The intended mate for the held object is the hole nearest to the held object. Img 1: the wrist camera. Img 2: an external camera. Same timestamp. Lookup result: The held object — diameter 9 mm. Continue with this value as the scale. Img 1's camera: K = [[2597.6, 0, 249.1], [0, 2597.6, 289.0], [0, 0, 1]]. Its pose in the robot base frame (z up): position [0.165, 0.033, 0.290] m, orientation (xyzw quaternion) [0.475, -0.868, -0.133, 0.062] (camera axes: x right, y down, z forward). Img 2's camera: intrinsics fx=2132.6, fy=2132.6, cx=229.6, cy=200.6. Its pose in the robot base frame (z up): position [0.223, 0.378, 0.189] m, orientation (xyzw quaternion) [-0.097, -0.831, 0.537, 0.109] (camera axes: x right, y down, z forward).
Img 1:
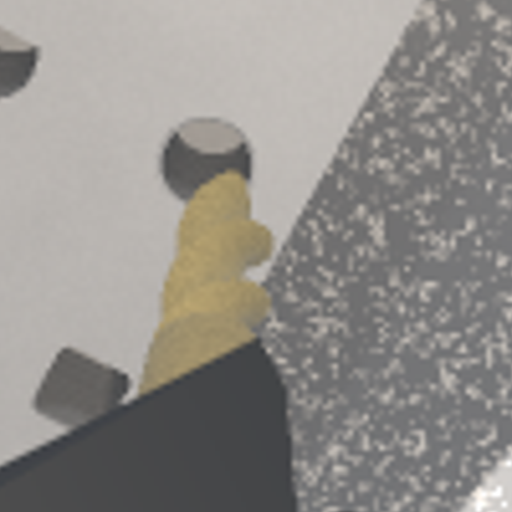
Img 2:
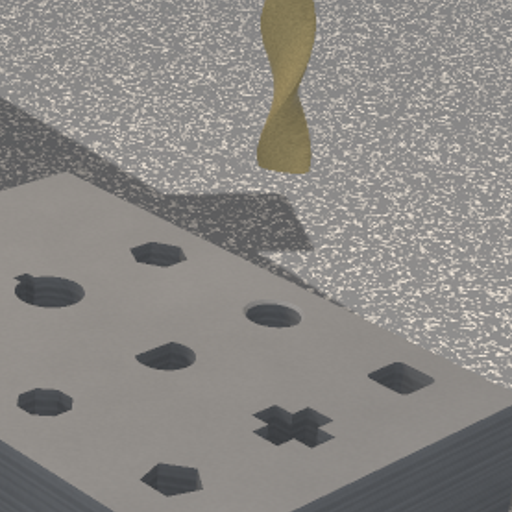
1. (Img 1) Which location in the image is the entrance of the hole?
(206, 166)
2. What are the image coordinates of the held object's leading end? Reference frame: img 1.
(229, 216)
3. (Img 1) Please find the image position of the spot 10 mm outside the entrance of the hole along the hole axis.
(203, 191)
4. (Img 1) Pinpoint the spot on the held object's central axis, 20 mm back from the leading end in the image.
(222, 264)
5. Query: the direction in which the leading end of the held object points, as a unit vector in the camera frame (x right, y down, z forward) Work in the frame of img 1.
[0.02, -0.23, 0.97]
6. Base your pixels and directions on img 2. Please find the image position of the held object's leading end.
(283, 167)
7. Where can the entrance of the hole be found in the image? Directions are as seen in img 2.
(274, 313)
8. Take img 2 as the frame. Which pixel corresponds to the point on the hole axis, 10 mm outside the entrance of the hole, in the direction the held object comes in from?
(279, 259)
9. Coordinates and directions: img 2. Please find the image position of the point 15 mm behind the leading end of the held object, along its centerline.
(286, 81)
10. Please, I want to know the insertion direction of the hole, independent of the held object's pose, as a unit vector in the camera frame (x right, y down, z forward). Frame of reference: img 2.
[-0.08, 0.91, 0.40]
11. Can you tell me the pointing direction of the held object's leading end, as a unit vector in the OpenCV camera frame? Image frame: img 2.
[-0.02, 0.92, 0.39]
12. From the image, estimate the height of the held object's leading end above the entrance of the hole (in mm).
25.1
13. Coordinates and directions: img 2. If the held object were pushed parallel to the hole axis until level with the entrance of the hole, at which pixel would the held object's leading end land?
(270, 304)
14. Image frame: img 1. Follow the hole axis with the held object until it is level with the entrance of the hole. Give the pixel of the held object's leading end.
(235, 153)
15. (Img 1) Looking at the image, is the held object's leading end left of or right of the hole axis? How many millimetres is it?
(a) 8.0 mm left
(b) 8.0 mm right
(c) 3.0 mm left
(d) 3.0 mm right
d
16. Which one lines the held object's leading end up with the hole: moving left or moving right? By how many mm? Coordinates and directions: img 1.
3.0 mm left
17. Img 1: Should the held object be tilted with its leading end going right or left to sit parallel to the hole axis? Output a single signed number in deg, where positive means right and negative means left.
0
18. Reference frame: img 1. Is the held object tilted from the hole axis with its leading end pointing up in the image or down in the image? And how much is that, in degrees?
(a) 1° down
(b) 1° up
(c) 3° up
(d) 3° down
d
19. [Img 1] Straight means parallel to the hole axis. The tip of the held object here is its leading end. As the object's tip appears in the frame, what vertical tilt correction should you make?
Tip tilted up
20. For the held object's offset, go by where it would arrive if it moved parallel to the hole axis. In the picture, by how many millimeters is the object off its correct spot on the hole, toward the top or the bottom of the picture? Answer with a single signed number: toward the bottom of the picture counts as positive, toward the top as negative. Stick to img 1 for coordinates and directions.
-1.5 mm
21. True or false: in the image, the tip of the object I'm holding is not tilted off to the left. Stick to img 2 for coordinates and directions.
True
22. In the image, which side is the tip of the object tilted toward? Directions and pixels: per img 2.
Right
